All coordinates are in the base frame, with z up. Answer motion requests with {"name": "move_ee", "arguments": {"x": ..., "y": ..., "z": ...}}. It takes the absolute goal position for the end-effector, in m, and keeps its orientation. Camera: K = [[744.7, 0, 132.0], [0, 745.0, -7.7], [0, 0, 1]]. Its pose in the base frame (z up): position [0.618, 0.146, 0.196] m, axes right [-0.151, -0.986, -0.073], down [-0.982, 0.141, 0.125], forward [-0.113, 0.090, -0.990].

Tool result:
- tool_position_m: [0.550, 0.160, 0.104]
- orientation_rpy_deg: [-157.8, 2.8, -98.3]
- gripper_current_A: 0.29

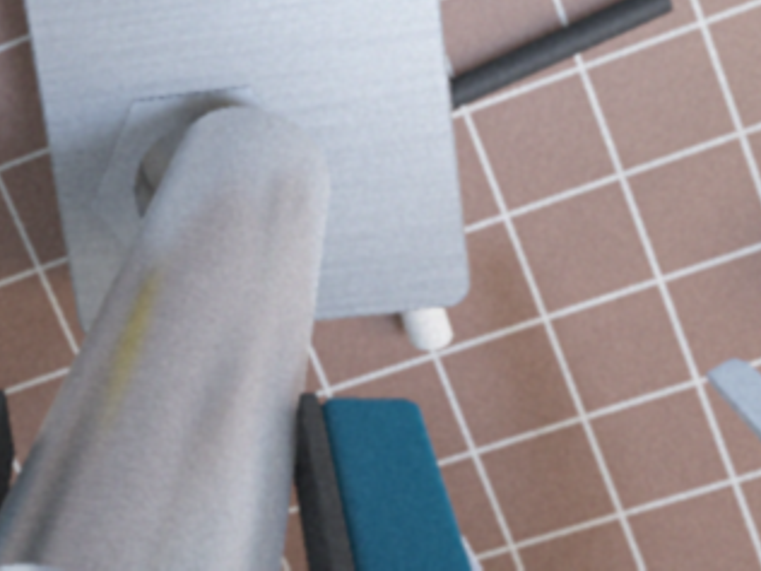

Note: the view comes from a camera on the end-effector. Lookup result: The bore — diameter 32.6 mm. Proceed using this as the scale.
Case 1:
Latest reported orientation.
[-157.8, 2.8, -98.3]
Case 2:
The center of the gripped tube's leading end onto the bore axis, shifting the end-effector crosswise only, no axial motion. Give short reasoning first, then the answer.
Now at [0.550, 0.160, 0.104]
Move by [-0.007, 0.010, 0.000]
x: 0.550 - 0.007 = 0.543
y: 0.160 + 0.010 = 0.170
z: 0.104 + 0.000 = 0.104
Final answer: {"name": "move_ee", "arguments": {"x": 0.543, "y": 0.170, "z": 0.104}}
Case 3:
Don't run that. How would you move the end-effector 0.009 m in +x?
{"name": "move_ee", "arguments": {"x": 0.559, "y": 0.160, "z": 0.104}}
